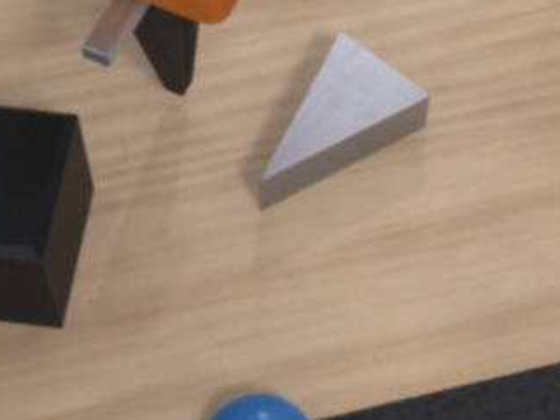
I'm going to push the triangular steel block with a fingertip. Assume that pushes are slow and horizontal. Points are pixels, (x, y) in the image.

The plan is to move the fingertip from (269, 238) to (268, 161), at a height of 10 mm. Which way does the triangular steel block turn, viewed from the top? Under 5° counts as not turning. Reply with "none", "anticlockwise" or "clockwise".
clockwise
